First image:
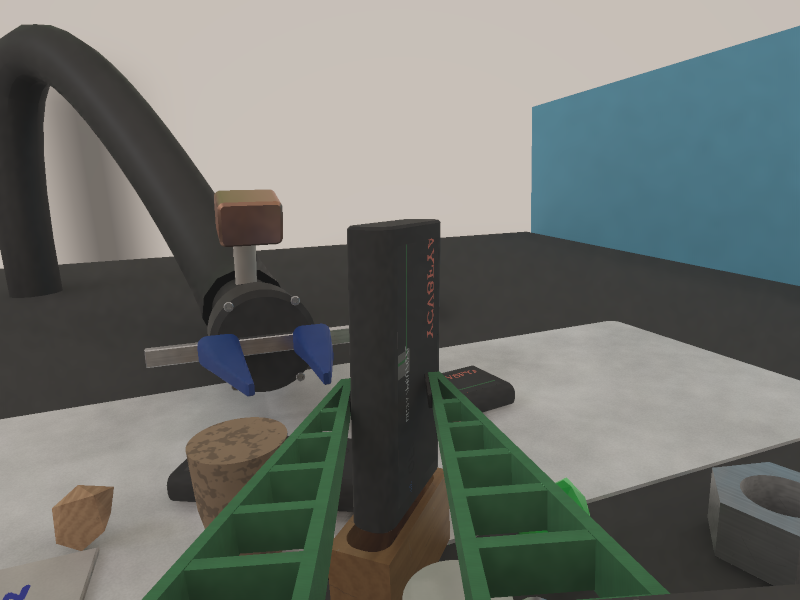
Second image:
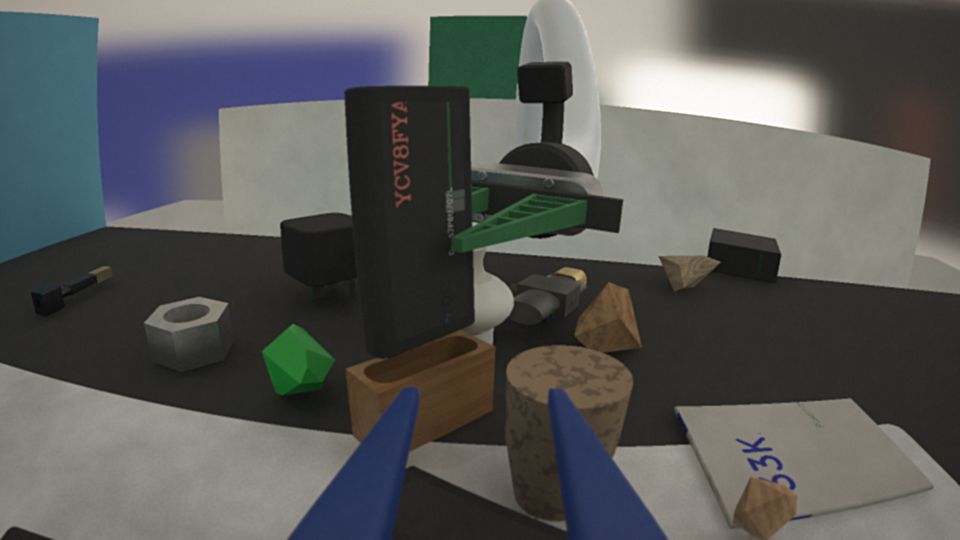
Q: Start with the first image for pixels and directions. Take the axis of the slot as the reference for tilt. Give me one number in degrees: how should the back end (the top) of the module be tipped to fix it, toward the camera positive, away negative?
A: +2°

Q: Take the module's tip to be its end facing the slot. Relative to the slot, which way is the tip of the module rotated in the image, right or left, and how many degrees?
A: Left, 2 degrees

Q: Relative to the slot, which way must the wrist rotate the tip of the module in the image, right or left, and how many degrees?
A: Right, 2 degrees

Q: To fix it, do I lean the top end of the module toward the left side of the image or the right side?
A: Left side

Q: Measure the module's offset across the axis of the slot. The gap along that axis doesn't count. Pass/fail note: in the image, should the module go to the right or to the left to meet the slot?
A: To the left

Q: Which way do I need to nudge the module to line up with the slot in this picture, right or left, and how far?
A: Left, 1.9 mm

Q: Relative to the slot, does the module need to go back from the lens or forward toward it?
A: Back from the lens, 3.5 mm.

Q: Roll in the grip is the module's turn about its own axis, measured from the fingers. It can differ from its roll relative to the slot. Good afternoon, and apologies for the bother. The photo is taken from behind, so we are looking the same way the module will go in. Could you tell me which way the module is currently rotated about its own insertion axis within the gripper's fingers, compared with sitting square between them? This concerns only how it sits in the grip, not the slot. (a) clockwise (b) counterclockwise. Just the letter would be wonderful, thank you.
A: a

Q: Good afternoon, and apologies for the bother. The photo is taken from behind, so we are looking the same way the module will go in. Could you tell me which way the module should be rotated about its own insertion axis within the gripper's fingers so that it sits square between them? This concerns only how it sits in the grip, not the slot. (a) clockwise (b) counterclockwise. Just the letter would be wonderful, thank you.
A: b
